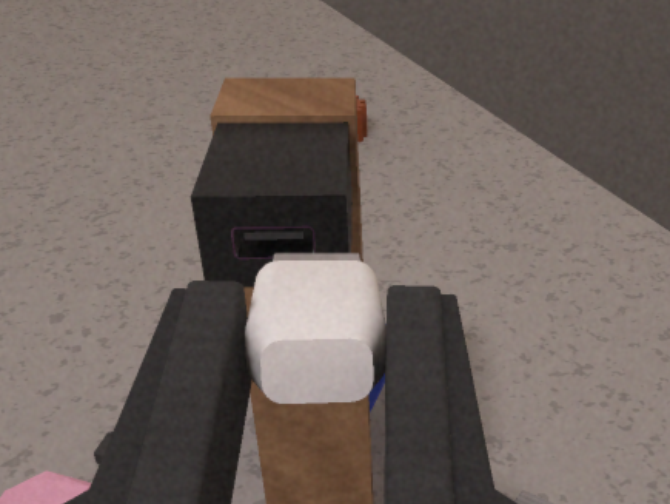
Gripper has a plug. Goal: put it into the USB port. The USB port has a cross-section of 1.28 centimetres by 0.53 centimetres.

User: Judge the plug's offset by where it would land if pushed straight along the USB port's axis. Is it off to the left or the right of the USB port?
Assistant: right

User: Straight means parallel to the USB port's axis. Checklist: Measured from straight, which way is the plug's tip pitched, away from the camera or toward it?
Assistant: The tip is pitched 13° away from the camera.

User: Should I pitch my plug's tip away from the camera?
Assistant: No.

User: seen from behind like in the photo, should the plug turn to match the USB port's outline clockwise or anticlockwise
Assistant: anticlockwise

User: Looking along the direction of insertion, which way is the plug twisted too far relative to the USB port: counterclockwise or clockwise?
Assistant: clockwise

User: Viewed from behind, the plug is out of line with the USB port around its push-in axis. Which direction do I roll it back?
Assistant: Counterclockwise

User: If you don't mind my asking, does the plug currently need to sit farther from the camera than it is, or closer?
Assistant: farther

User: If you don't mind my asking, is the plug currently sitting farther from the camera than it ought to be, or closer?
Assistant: closer
